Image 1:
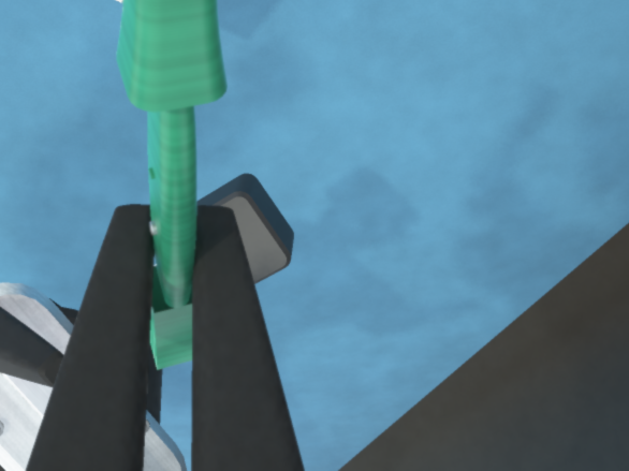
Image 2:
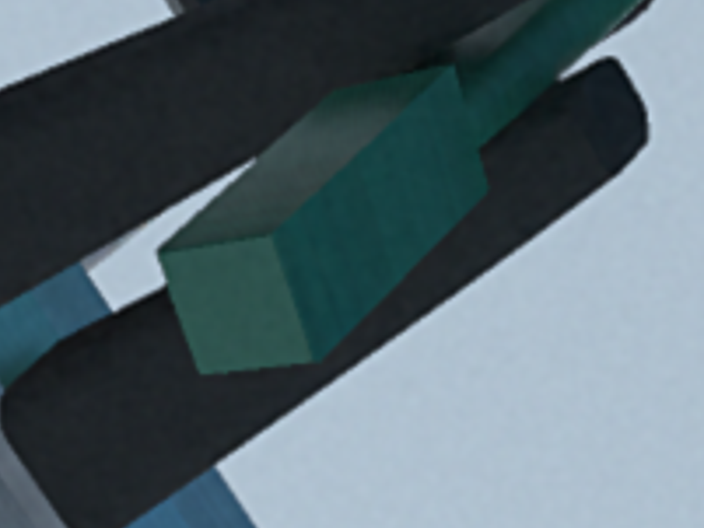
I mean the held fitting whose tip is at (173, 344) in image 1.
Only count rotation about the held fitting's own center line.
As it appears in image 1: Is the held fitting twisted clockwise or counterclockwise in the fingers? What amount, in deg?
16 degrees counterclockwise
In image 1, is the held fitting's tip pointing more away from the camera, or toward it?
Away
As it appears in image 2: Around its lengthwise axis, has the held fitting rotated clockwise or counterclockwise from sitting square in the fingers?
Clockwise
